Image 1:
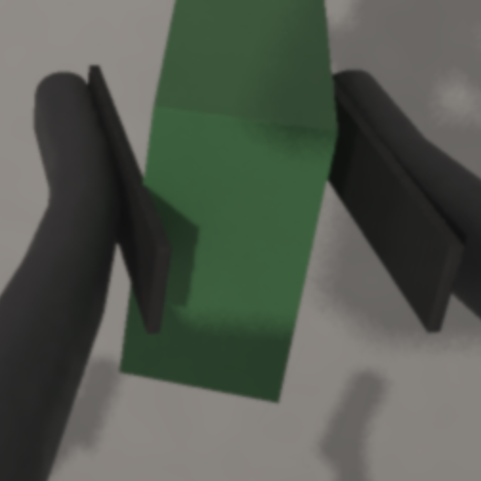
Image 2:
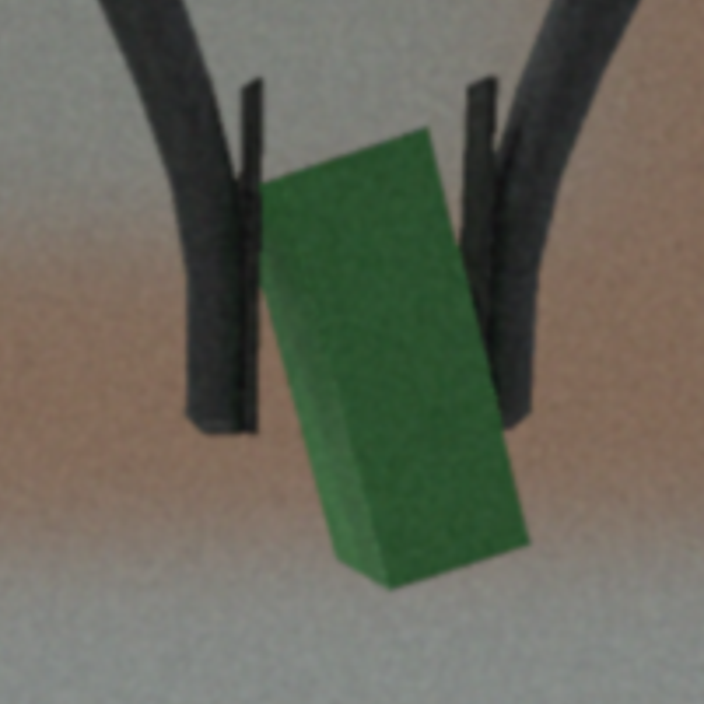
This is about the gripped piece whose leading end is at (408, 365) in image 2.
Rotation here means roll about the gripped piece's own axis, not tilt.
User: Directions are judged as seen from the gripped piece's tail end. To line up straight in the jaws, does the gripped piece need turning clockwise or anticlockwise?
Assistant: Anticlockwise
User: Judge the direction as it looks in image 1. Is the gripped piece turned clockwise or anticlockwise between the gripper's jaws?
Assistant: Clockwise
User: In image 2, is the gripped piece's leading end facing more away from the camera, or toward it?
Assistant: Toward
